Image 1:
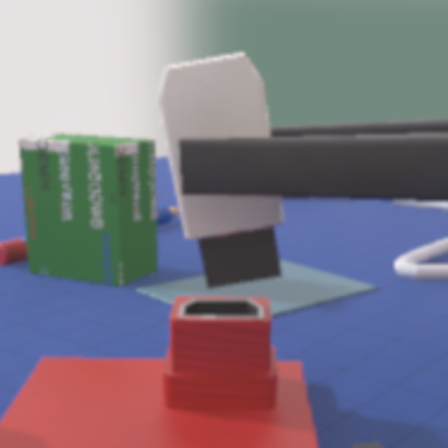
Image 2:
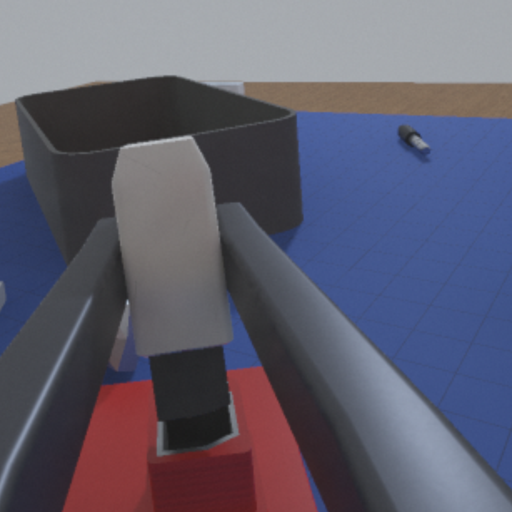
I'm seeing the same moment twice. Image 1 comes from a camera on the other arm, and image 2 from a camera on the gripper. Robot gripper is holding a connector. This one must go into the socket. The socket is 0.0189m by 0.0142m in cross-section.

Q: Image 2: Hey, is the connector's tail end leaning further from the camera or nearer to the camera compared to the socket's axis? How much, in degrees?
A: further, 11.1 degrees
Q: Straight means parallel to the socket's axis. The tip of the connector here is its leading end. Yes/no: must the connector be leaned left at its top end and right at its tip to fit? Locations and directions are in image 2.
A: no
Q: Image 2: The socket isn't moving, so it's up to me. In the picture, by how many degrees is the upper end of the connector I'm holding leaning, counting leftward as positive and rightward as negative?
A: 1.8°
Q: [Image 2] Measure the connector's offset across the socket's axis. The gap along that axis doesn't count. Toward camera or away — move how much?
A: 5.8 mm away from the camera.
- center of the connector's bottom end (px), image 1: [244, 274]
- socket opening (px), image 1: [221, 307]
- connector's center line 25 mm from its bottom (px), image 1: [226, 175]
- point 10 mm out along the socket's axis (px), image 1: [221, 269]
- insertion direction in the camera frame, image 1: [-0.03, 0.93, 0.36]
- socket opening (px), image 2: [196, 417]
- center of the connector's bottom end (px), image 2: [194, 396]
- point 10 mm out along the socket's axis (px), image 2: [191, 374]
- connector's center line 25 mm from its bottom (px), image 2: [176, 272]
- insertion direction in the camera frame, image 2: [0.10, 0.97, 0.21]
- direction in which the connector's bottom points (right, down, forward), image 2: [0.14, 0.99, 0.02]
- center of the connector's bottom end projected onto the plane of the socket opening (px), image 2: [198, 434]
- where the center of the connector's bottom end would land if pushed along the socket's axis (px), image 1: [244, 308]
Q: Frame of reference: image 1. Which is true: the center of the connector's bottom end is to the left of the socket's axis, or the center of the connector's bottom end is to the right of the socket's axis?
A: right
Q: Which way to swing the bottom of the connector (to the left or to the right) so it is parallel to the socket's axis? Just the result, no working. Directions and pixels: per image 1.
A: left
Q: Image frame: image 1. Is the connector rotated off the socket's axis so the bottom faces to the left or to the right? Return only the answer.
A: right
